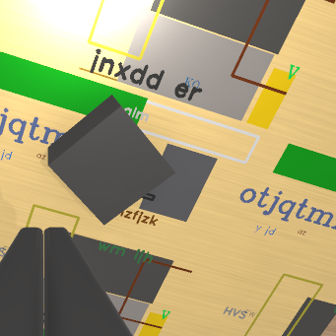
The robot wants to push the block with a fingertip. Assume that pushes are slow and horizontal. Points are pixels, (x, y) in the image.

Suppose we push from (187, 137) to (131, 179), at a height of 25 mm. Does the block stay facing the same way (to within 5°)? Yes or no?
No
